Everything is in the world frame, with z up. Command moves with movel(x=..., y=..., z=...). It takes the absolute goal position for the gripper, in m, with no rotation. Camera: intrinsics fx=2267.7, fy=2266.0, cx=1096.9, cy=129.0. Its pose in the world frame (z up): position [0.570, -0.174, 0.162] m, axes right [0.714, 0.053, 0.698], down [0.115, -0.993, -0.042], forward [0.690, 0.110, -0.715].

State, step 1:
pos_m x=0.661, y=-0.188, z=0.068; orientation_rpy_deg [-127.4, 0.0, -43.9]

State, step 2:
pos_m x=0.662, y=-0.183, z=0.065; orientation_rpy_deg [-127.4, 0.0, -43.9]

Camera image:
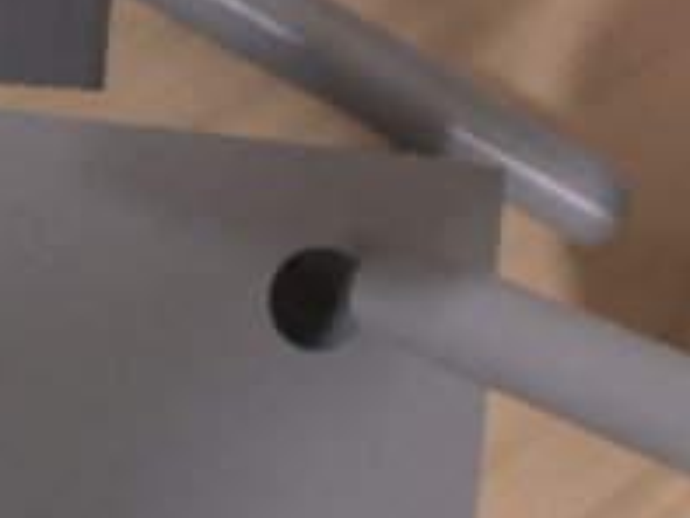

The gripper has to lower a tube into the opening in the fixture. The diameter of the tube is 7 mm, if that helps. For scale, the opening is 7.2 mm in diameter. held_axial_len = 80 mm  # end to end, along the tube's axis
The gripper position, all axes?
x=0.662, y=-0.183, z=0.065
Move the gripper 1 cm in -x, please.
movel(x=0.652, y=-0.183, z=0.065)
